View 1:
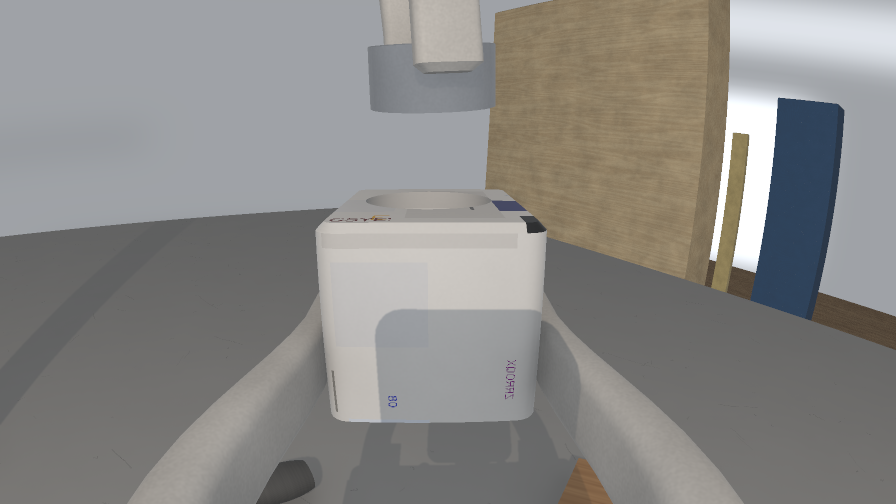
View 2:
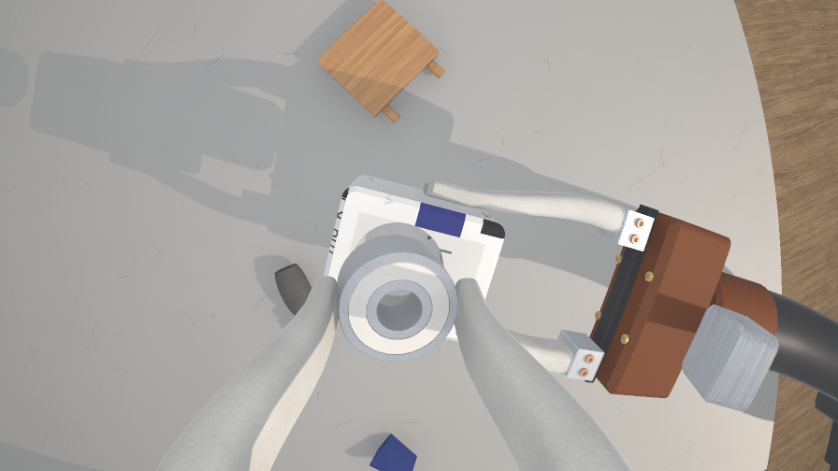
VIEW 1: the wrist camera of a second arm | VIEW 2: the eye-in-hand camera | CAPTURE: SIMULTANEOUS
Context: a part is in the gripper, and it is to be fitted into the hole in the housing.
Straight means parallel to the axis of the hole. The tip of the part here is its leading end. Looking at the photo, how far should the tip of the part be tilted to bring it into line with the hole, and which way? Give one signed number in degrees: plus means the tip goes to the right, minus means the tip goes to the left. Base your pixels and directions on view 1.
-1.8°
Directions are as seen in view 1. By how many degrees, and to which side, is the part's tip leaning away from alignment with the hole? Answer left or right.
1.8 degrees, right
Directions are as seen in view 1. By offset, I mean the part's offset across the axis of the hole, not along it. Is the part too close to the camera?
No.
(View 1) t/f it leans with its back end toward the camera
true
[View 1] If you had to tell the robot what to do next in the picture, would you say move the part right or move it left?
I'd say move it left.
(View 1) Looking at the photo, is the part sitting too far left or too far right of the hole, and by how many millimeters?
Too far right, 1.2 mm
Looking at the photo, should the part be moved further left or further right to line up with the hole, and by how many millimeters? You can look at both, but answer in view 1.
Further left, 1.2 mm
